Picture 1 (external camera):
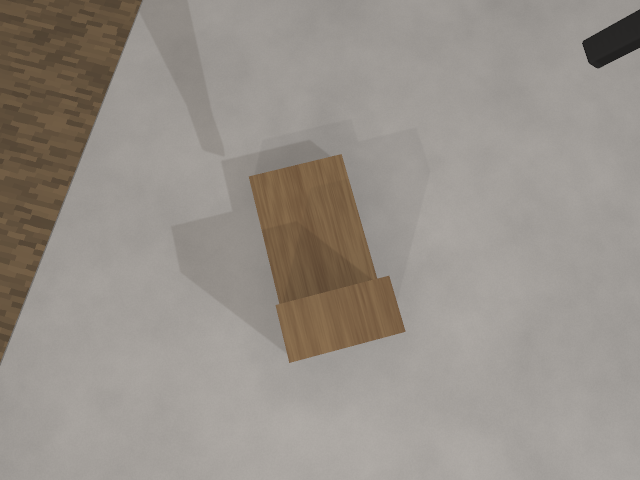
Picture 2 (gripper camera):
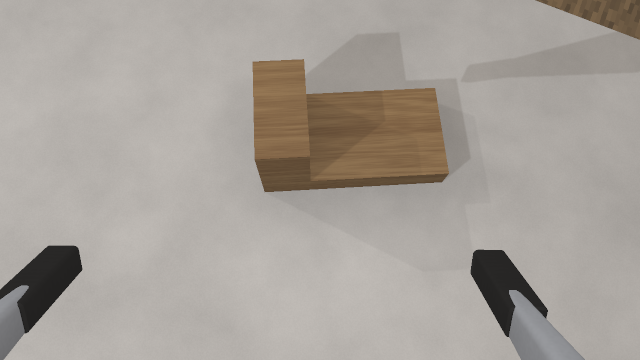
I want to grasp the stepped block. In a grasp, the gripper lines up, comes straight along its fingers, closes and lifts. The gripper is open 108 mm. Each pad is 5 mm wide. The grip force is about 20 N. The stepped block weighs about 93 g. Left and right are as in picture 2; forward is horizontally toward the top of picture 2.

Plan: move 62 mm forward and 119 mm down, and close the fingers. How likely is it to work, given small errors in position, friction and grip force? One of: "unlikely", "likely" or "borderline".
unlikely

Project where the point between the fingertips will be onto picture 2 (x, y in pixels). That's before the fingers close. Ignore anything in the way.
(296, 184)

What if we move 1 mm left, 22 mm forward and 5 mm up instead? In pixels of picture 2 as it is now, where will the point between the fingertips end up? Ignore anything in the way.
(273, 179)

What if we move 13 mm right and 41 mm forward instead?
(323, 125)

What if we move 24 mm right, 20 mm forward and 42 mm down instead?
(350, 226)

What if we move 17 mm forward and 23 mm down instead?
(282, 222)

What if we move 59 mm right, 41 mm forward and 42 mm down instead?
(437, 173)

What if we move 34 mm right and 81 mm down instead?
(368, 291)

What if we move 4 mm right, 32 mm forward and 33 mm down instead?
(297, 189)
